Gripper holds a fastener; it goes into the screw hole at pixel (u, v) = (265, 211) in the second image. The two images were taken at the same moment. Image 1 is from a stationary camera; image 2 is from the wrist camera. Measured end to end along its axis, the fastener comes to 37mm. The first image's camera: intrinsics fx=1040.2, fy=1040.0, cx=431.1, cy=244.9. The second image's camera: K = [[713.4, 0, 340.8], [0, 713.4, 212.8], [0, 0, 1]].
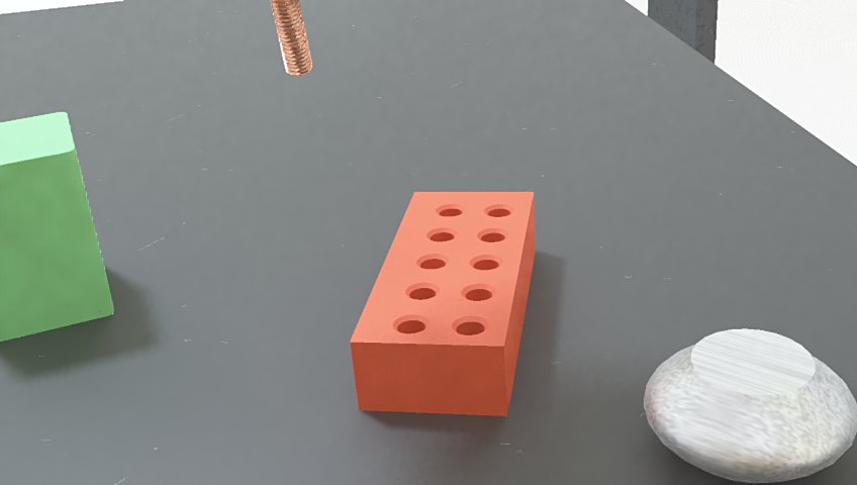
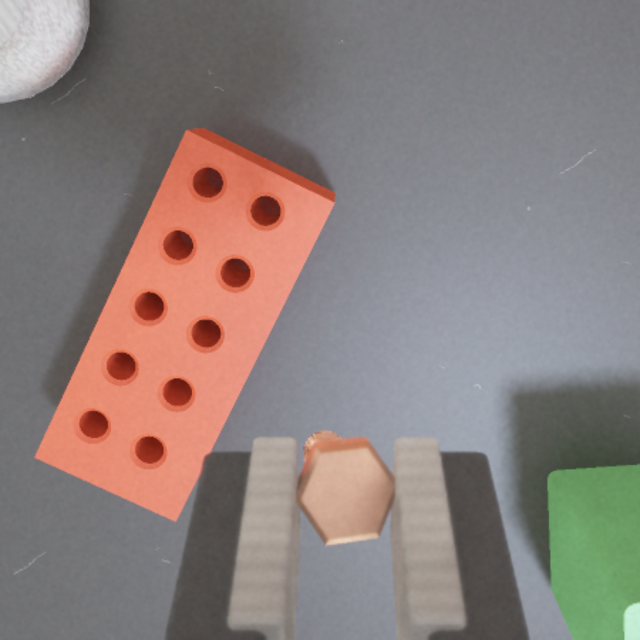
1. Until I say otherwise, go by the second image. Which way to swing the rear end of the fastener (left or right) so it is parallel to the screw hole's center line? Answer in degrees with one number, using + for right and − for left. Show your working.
Tip at [324, 452]
30 mm back along its center line: [342, 483]
If it were straight, that would be at [319, 551]
The difference has a component of 23.1 px right
At about 7.03 px/mm, that's 23.1 / 7.03 = 3.3 mm
Its rear end leans asin(3.3 / 30) = 6° that way, so its tip points left
=> -6

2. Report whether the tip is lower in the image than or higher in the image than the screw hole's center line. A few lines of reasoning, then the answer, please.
Tip at [324, 452], screw hole at [265, 211]
Gap along the axis ≈ 72.1 mm
Pushed straight in, it lands at [330, 332]
Its miss has a component of 120.8 px down in the image
Scale that way ≈ 3.49 px/mm
Offset = 120.8 / 3.49 = 34.6 mm
=> lower

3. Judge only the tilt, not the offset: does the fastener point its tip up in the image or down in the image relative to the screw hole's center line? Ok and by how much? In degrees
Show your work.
Tip at [324, 452]
30 mm back along its center line: [342, 483]
If it were straight, that would be at [319, 551]
The difference has a component of 61.9 px up in the image
At about 6.54 px/mm, that's 61.9 / 6.54 = 9.5 mm
Its rear end leans asin(9.5 / 30) = 18° that way, so its tip points down in the image
=> down, 18 degrees

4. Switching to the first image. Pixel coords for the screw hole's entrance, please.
[411, 324]

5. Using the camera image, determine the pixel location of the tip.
[299, 68]

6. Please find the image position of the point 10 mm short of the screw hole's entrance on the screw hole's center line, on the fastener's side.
[408, 294]

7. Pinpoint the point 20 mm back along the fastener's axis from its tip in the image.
[286, 10]

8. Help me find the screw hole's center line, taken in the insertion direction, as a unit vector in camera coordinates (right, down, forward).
[0.07, 0.89, 0.45]

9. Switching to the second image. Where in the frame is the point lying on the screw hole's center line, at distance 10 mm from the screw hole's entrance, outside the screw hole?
[261, 216]

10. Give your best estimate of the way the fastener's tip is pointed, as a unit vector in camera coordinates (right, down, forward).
[-0.11, 0.18, 0.98]

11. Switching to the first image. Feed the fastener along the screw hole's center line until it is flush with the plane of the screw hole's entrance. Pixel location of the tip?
[328, 284]
